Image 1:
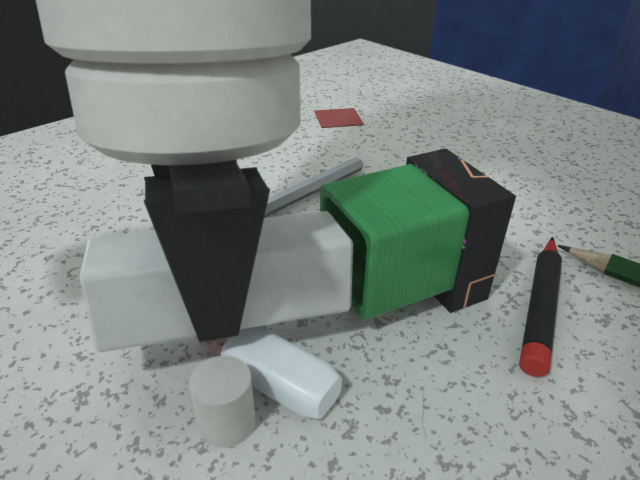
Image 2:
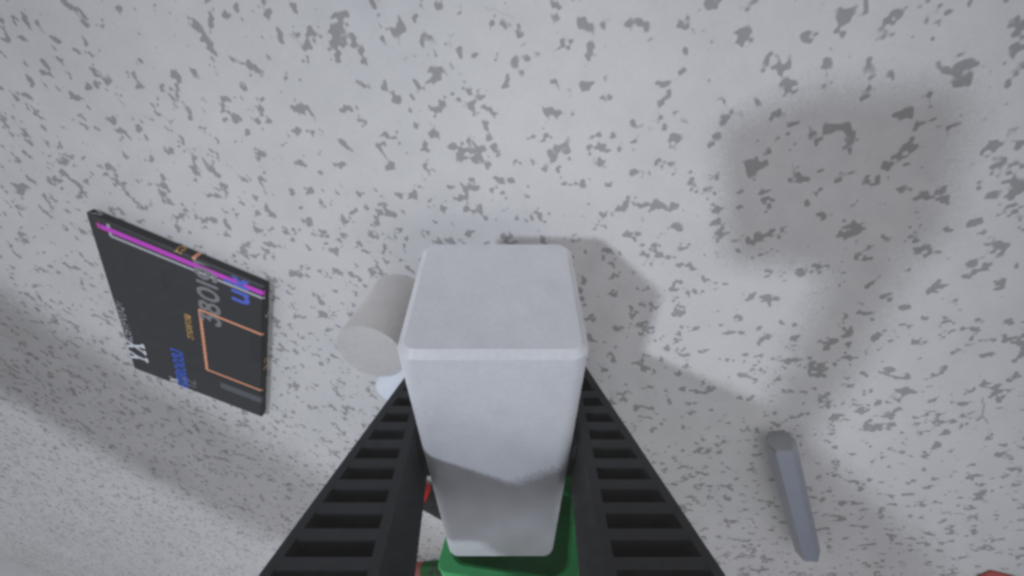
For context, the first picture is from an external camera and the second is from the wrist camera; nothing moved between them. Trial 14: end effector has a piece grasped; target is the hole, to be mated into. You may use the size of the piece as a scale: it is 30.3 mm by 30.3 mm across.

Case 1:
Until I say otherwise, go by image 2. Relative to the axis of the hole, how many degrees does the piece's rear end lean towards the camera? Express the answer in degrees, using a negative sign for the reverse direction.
+7
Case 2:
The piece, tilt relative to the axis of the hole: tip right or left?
Left
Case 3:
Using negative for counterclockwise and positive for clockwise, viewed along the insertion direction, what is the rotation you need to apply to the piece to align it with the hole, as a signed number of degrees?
+10°
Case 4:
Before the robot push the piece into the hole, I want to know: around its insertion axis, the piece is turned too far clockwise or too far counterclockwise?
Too far counterclockwise
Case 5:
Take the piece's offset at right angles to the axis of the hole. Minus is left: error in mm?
-3.8 mm
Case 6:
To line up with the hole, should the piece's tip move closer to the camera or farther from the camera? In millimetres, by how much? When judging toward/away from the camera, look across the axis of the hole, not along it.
1.7 mm closer
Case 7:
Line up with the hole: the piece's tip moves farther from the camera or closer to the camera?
Closer
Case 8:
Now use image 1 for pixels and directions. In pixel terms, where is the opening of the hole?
(341, 251)
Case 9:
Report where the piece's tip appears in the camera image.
(339, 259)
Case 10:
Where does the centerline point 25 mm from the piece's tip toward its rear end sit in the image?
(275, 268)
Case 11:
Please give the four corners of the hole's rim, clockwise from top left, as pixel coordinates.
(323, 193), (366, 240), (360, 310), (322, 260)
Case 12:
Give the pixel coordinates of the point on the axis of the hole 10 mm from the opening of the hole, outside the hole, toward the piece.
(318, 258)
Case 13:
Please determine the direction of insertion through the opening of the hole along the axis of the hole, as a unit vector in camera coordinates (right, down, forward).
[0.90, -0.25, 0.35]
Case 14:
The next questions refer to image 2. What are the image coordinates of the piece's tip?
(501, 502)
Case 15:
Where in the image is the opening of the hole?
(516, 508)
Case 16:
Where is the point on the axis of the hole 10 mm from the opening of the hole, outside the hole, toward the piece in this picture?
(511, 491)
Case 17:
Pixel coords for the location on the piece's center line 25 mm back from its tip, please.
(500, 463)
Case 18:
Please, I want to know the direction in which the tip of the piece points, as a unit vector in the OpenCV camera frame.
[0.00, 0.76, 0.65]
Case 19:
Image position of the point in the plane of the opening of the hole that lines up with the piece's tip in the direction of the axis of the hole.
(503, 507)
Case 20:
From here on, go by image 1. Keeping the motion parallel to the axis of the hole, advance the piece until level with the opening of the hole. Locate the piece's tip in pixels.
(346, 257)
